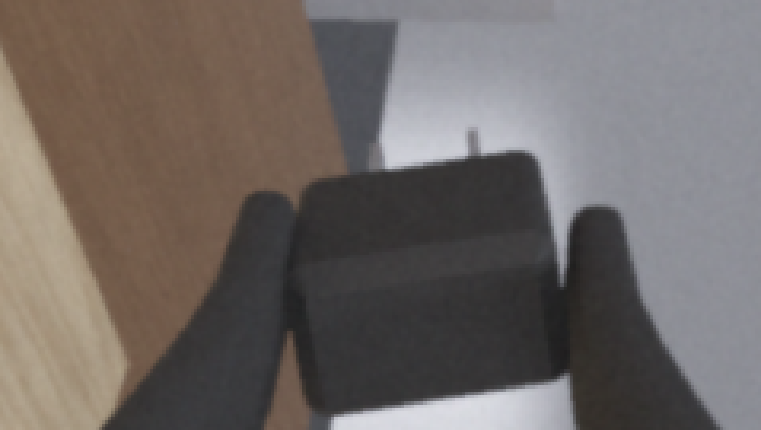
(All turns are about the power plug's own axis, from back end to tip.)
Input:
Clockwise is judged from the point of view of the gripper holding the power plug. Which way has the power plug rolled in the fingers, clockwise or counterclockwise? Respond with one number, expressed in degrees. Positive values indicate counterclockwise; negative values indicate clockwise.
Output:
+11

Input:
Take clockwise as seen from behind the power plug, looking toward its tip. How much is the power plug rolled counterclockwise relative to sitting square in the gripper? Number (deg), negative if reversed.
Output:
+11

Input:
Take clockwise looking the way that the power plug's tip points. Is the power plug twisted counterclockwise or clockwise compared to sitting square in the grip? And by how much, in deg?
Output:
counterclockwise, 11°

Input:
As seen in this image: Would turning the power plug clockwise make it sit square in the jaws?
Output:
yes
